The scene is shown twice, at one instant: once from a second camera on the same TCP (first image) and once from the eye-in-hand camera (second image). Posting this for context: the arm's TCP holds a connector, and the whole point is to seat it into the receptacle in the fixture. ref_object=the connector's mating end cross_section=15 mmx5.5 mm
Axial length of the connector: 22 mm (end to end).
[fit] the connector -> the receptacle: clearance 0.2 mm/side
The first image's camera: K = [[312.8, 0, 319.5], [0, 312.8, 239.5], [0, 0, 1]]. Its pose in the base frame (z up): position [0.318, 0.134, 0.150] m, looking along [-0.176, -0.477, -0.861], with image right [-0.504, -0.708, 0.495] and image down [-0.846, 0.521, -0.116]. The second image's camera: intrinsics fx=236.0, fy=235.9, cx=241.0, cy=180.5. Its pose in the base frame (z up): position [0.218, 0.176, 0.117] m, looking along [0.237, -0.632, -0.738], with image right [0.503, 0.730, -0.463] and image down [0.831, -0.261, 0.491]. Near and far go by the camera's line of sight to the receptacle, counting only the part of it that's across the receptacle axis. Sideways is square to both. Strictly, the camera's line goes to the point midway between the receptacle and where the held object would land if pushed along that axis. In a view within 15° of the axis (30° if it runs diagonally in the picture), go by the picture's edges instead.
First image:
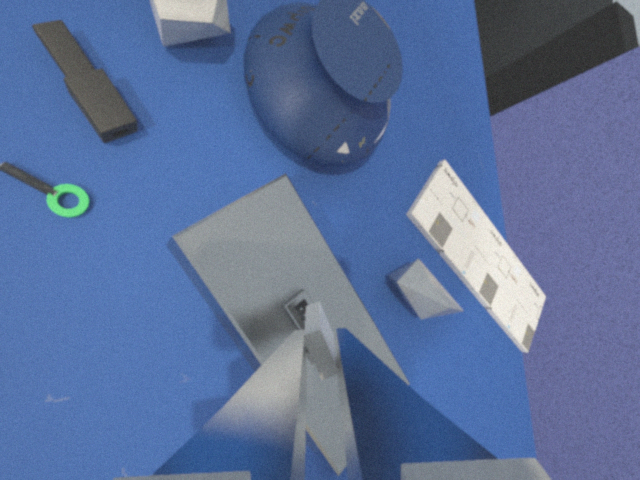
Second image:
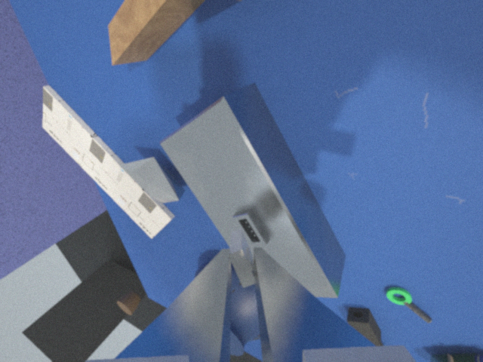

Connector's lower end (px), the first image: [319, 320]
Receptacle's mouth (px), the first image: [308, 318]
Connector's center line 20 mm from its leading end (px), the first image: [321, 351]
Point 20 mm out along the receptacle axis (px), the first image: [335, 324]
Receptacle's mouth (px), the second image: [249, 230]
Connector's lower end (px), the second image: [241, 242]
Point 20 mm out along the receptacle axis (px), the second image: [230, 258]
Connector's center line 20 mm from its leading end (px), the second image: [242, 265]
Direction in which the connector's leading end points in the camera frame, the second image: [-0.02, -0.23, 0.97]
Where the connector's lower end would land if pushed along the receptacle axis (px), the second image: [249, 231]
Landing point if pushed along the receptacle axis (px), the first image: [308, 318]

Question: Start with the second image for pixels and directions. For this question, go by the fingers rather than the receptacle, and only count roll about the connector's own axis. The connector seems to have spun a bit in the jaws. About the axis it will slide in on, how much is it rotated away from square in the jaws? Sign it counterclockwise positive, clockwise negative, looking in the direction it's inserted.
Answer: 19°

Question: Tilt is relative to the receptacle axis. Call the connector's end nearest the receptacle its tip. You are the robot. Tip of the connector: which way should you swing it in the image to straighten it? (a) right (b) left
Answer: a

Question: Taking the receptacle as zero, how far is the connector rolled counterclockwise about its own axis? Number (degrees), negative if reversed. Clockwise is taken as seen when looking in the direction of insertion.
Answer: -8

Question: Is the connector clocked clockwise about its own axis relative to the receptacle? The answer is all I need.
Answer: Yes

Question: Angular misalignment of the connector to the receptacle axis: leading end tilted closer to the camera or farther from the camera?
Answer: Farther

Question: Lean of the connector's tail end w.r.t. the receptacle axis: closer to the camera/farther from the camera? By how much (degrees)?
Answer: Closer, 31 degrees

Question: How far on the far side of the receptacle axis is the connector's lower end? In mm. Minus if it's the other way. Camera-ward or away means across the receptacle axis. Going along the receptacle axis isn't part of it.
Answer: 0.0

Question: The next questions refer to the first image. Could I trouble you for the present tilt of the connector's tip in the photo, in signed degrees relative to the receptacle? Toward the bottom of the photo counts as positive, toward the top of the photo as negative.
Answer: -27°

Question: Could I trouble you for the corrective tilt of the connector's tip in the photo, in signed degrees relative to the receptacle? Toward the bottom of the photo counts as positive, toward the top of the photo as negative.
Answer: +27°
